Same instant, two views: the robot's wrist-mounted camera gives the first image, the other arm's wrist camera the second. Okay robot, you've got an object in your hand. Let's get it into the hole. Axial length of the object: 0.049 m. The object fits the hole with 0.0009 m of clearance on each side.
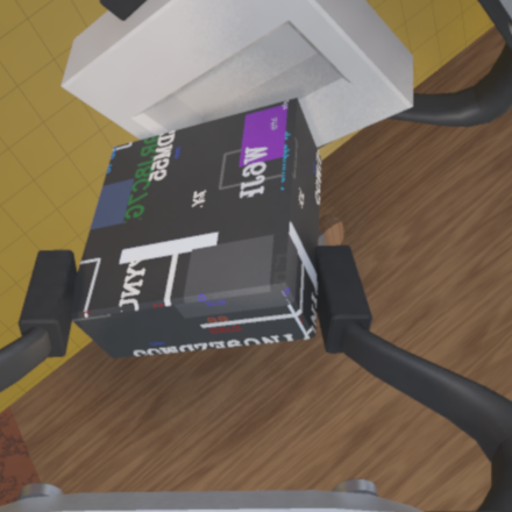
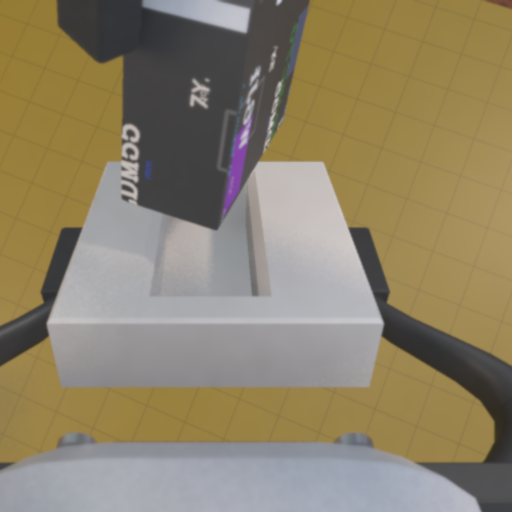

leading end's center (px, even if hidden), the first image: (215, 150)
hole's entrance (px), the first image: (234, 103)
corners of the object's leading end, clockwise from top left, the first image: (119, 146), (294, 98), (316, 153), (151, 191)
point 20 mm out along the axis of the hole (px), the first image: (225, 172)
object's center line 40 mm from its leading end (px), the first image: (192, 290)
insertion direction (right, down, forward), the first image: [0.14, -0.91, 0.40]
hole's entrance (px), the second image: (205, 222)
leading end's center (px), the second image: (212, 158)
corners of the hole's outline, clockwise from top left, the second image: (167, 173), (247, 173), (259, 289), (148, 289)
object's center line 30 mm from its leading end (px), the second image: (233, 4)
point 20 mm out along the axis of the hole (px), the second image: (204, 132)
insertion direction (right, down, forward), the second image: [0.00, 0.82, 0.57]
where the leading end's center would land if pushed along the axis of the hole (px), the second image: (212, 215)
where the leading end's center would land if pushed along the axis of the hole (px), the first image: (222, 105)

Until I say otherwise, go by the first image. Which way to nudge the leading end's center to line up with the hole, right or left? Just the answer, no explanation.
right

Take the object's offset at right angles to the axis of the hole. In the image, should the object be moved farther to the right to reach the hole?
Yes

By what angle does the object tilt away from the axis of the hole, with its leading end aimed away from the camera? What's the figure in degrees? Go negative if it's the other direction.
10.0

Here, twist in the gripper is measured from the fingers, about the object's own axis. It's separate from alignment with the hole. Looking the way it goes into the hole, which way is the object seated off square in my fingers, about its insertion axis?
Counterclockwise

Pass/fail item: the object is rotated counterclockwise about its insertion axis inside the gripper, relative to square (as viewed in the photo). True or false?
True

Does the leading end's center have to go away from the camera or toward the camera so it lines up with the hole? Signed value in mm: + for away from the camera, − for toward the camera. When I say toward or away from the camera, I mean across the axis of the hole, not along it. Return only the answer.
-1.3

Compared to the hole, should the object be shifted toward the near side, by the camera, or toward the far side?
Toward the near side, 1.3 mm.

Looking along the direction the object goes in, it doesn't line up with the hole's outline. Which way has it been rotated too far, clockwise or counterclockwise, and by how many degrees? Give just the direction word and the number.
clockwise 19.3

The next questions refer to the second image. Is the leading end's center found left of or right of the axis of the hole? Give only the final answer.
right

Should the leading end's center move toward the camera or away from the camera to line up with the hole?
toward

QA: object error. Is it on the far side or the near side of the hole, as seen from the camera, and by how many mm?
Far side, 2.9 mm

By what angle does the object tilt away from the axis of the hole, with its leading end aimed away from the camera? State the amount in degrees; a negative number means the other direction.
7.2
